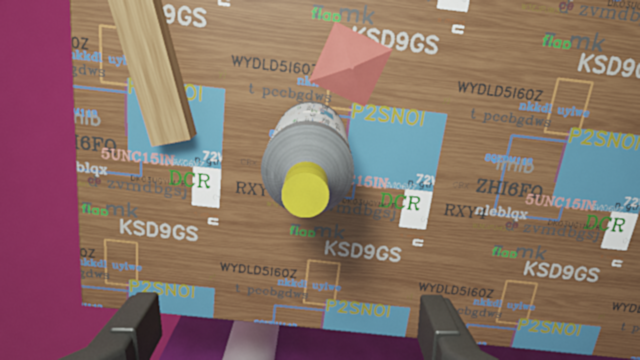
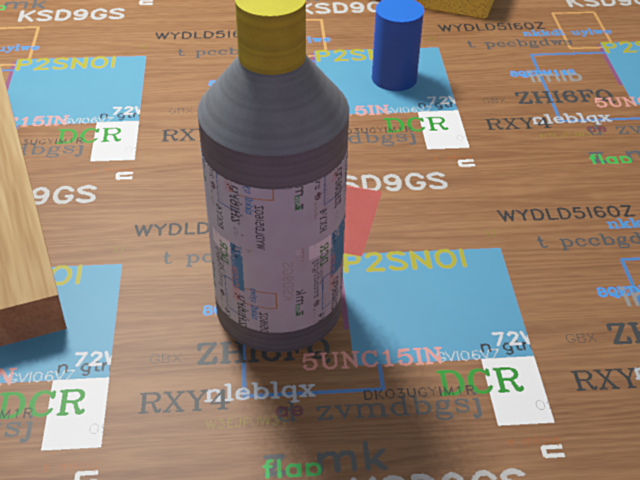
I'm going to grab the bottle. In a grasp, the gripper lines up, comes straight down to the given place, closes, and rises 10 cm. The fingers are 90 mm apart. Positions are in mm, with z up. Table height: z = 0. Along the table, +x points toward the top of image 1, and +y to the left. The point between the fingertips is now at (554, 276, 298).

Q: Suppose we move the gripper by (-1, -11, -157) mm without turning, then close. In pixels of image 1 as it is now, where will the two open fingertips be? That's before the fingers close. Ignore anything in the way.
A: (254, 183) and (388, 184)

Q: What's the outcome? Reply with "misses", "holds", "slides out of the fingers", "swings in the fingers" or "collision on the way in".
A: holds

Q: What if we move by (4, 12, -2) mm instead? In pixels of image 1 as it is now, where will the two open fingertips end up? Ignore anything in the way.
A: (128, 300) and (385, 302)

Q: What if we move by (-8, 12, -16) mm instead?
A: (145, 308) and (378, 310)
